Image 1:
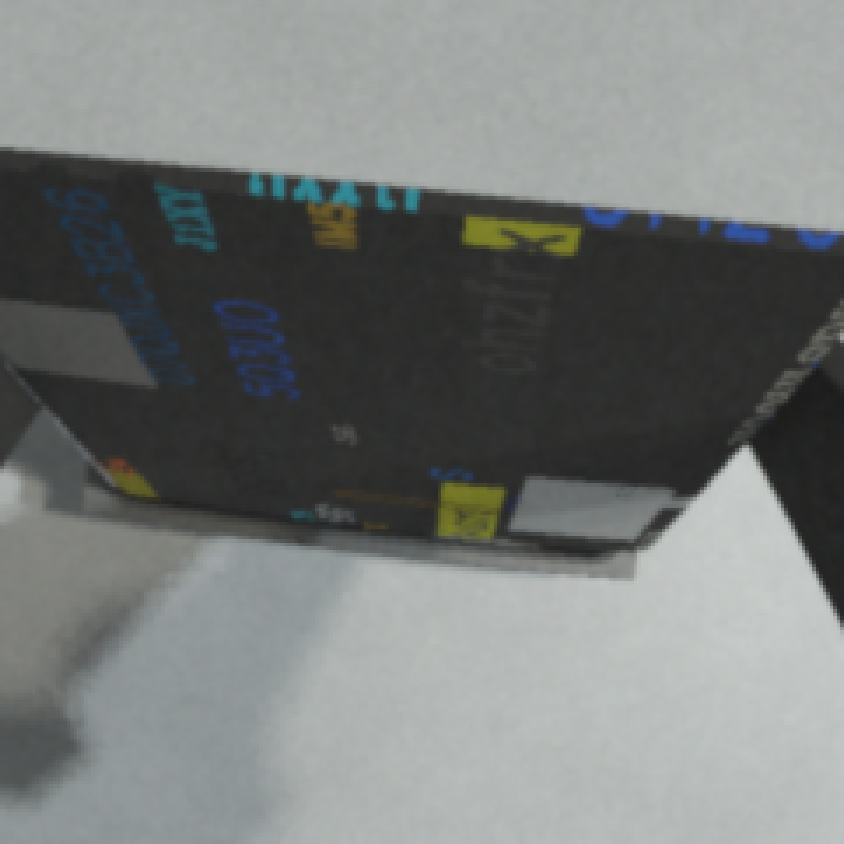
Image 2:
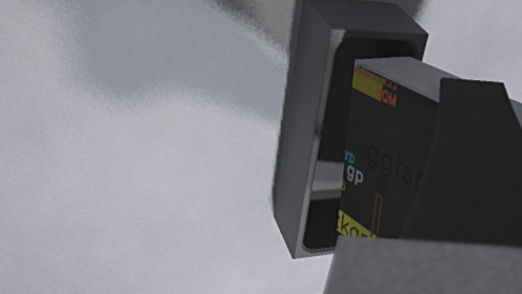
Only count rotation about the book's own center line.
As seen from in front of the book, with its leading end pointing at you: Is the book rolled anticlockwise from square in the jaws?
Yes
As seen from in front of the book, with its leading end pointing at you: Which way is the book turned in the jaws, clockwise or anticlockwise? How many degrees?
7 degrees anticlockwise
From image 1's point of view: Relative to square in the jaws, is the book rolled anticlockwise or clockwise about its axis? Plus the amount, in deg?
7 degrees clockwise
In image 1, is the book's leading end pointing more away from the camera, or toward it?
Away
